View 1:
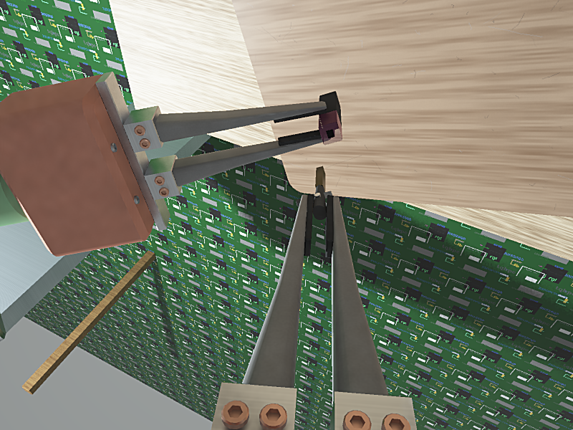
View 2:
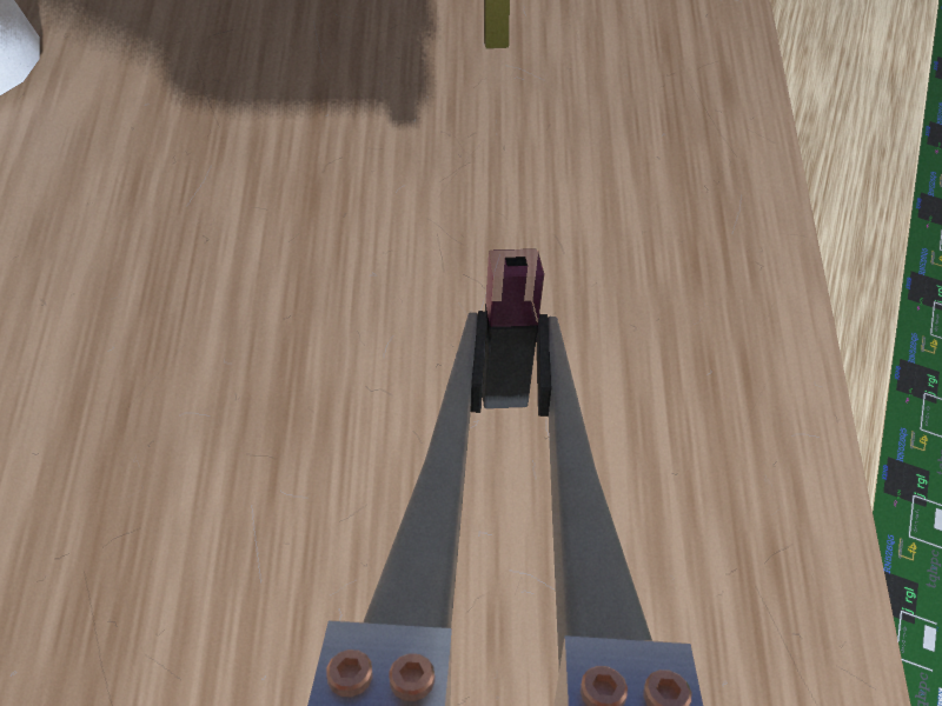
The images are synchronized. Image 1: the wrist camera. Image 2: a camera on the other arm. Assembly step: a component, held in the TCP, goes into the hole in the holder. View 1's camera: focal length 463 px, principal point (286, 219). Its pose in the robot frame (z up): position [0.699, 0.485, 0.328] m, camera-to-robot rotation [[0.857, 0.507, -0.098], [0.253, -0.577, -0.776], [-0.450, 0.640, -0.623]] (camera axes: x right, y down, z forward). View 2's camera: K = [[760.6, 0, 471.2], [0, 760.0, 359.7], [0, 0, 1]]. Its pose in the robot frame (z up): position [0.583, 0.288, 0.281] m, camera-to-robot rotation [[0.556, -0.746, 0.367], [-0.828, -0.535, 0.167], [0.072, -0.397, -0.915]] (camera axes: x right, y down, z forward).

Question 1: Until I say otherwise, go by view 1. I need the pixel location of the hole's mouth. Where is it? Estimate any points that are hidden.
(330, 133)
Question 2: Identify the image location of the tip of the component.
(320, 170)
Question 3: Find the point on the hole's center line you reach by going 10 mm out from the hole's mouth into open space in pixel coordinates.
(330, 142)
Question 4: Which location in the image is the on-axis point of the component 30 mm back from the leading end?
(319, 206)
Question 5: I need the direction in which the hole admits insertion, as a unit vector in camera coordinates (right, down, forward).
[0.07, -0.60, 0.79]
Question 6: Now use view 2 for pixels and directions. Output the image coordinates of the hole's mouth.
(516, 261)
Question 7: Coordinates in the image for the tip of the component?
(496, 45)
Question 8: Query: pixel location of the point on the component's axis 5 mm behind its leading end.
(496, 17)
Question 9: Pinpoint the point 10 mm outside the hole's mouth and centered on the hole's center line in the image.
(519, 224)
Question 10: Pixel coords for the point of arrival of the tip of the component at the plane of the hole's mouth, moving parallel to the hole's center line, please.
(483, 268)
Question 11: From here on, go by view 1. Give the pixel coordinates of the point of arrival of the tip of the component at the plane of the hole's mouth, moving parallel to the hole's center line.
(321, 122)
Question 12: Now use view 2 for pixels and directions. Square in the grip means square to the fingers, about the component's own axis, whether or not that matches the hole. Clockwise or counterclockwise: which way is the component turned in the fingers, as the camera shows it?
counterclockwise
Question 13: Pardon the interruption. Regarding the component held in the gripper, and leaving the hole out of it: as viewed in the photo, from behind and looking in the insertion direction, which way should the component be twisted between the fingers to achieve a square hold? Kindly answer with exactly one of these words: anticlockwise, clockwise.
clockwise
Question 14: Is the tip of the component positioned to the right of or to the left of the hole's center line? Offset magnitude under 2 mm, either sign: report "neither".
Left
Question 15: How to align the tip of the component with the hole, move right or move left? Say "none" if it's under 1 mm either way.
Right
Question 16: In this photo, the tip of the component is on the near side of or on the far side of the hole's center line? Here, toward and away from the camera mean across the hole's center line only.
Near side
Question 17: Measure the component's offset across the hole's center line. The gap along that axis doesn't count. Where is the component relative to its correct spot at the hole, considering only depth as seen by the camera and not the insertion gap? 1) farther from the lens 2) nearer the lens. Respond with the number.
2
